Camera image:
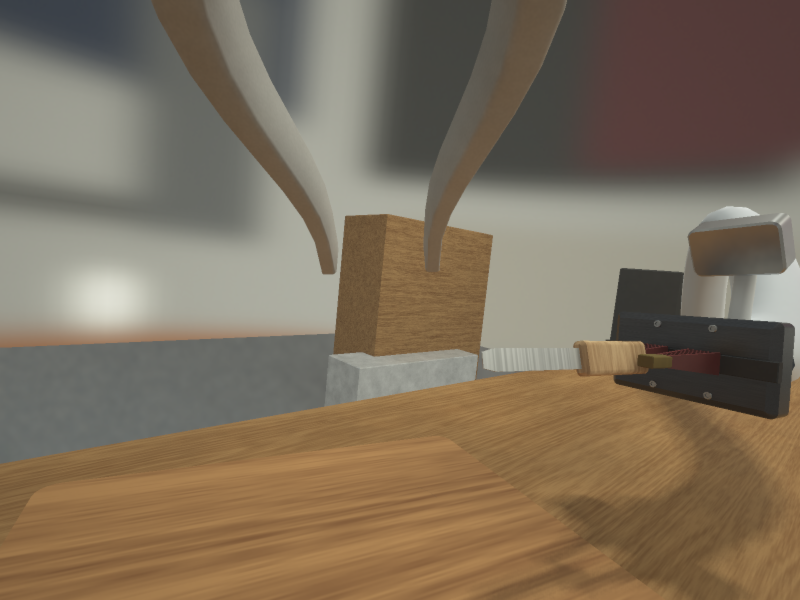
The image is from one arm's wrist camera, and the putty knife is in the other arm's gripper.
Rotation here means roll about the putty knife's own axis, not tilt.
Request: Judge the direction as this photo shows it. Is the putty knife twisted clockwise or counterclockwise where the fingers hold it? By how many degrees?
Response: 14° counterclockwise
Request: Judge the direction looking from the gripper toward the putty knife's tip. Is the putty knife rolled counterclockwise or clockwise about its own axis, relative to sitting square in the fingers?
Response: Clockwise
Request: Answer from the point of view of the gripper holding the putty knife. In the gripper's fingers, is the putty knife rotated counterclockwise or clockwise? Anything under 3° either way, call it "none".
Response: Clockwise
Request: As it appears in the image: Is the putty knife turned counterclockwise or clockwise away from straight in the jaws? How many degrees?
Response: 14° counterclockwise
